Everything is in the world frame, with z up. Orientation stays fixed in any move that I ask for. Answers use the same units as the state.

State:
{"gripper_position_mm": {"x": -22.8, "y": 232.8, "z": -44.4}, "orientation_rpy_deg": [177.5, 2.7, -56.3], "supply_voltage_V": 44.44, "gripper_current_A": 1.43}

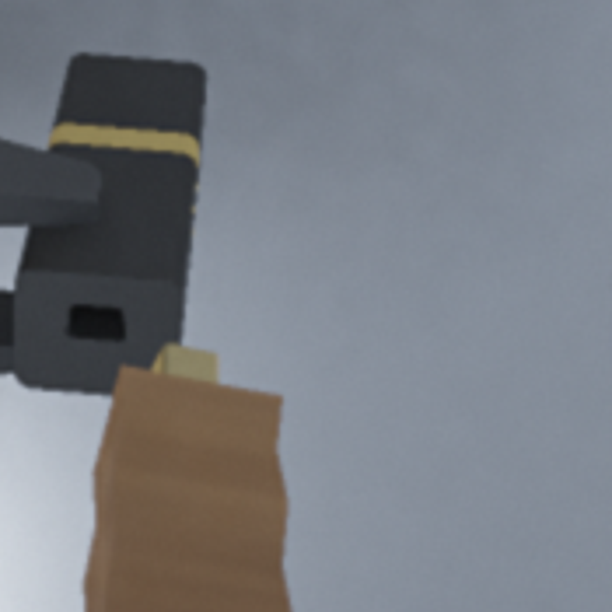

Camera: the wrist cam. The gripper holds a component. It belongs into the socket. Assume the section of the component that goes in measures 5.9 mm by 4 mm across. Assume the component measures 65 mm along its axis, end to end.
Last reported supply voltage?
44.44 V
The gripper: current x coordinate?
-22.8
